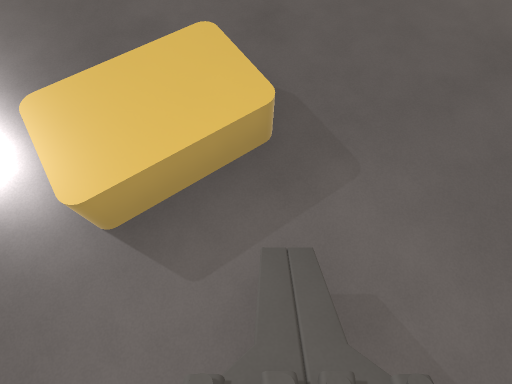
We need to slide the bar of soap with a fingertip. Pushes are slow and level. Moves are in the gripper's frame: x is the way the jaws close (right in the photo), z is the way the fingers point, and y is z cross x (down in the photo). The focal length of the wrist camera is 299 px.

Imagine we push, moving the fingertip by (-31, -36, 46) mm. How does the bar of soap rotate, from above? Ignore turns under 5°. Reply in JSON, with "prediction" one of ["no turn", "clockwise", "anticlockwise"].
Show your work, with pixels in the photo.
The push goes from (286, 262) to (206, 121).
In the photo, it goes mostly up.
The center of mass is at (158, 119).
The push's line passes right of the center of mass.
Pushing up, right of the center of mass, turns it counterclockwise.
Answer: {"prediction": "anticlockwise"}
